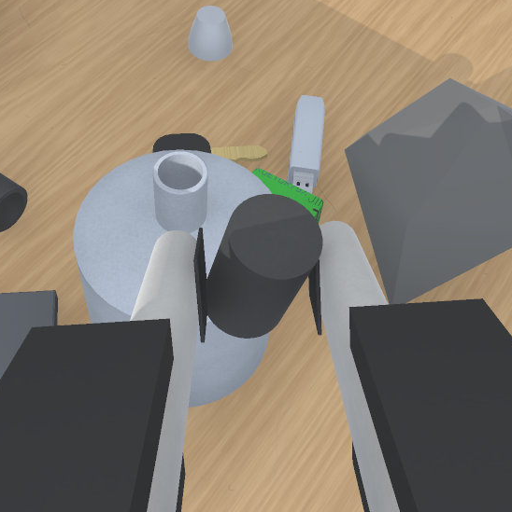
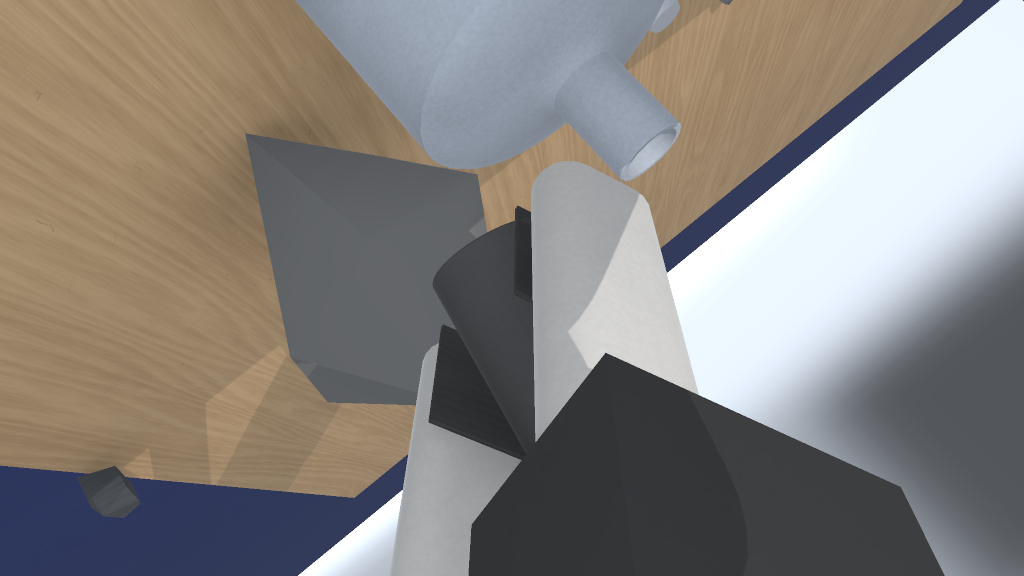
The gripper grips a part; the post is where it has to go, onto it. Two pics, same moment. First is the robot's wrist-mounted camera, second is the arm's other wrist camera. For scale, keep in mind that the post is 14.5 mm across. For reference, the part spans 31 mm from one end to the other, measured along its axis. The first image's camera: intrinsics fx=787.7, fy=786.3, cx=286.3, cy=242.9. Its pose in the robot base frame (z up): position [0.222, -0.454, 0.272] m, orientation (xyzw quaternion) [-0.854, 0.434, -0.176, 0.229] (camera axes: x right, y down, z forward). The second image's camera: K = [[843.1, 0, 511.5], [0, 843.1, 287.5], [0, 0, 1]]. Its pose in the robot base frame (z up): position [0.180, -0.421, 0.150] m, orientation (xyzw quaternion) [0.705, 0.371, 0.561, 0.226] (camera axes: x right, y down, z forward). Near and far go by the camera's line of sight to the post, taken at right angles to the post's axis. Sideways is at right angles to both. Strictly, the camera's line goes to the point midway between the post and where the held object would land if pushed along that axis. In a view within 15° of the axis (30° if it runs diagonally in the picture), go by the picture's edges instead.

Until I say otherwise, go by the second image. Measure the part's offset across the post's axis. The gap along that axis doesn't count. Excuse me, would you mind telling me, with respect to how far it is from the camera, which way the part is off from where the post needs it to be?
Too near the camera
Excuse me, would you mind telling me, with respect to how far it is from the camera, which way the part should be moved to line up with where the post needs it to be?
Farther from the camera
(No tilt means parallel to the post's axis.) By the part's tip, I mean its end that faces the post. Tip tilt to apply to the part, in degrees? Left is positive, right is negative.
+9°
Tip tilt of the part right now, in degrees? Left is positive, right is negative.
-9°
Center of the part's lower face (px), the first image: [243, 299]
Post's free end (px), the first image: [180, 171]
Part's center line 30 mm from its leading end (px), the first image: [274, 238]
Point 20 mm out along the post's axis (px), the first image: [179, 120]
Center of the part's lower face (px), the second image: [489, 254]
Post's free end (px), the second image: [651, 153]
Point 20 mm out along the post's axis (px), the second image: [727, 232]
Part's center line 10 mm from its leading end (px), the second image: [522, 310]
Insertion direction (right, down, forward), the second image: [-0.62, -0.74, 0.27]
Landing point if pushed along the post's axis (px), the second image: [475, 237]
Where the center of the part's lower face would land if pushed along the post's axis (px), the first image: [243, 306]
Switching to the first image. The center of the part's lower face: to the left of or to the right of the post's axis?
Right
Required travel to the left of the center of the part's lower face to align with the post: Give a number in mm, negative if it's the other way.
16.9
